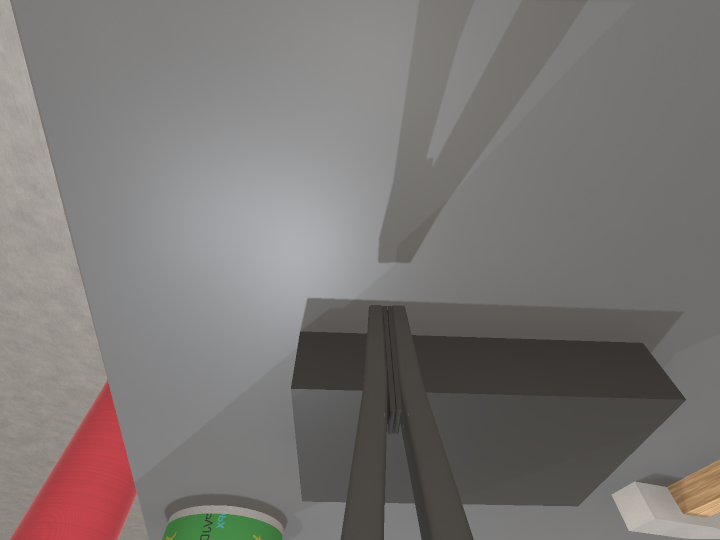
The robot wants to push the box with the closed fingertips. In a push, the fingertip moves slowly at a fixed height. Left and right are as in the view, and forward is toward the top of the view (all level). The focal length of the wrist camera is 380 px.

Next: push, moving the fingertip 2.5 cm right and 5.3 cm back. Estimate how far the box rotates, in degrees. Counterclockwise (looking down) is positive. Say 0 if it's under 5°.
0

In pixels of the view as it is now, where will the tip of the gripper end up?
[441, 408]

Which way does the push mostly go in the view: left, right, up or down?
down

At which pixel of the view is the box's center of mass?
[456, 429]

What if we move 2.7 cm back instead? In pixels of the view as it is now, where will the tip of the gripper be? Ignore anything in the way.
[383, 369]

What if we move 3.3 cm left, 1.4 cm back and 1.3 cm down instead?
[294, 318]
